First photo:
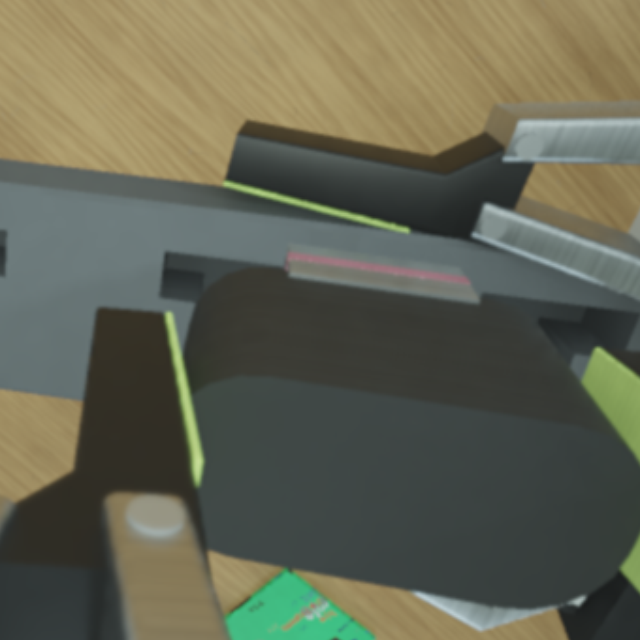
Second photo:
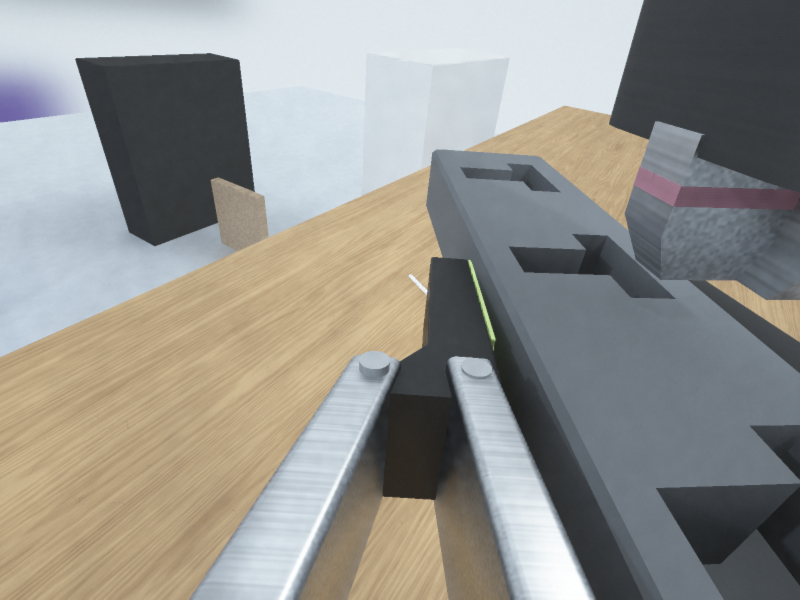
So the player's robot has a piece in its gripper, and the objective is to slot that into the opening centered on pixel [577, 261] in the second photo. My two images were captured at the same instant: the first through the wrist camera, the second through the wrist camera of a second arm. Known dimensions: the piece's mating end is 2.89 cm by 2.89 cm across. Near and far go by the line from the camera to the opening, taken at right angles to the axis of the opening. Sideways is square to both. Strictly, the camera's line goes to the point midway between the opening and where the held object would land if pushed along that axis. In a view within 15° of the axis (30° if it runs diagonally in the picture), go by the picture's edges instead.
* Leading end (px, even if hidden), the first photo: (349, 314)
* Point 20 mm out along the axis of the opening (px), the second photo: (607, 176)
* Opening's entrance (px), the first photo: (227, 329)
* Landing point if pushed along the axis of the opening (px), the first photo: (342, 295)
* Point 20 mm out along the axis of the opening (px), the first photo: (227, 369)
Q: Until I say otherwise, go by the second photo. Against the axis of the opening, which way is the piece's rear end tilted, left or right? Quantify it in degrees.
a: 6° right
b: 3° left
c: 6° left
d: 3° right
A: b
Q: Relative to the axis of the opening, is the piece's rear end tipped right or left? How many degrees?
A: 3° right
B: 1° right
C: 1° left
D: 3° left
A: D
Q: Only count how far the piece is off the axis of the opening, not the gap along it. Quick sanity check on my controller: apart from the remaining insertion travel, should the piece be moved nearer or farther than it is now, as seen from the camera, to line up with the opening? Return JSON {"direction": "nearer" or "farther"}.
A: {"direction": "farther"}
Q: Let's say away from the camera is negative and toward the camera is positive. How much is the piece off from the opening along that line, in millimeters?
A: +10 mm
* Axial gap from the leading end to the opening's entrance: 1.1 cm
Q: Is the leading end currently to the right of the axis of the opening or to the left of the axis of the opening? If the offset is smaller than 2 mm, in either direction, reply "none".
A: Right
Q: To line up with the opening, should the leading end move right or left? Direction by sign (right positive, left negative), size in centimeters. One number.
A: -2.2
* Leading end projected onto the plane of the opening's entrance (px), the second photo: (675, 316)
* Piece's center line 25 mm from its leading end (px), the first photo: (362, 372)
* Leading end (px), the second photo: (700, 269)
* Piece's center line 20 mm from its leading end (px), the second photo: (752, 157)
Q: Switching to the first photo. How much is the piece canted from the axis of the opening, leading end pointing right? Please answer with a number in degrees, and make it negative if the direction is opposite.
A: +3
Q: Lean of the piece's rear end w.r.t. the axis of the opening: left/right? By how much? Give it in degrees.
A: 3° left
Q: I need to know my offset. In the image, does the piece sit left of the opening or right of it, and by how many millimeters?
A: Right of it, 24 mm
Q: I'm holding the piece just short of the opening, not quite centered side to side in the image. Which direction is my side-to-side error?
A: Rightward.
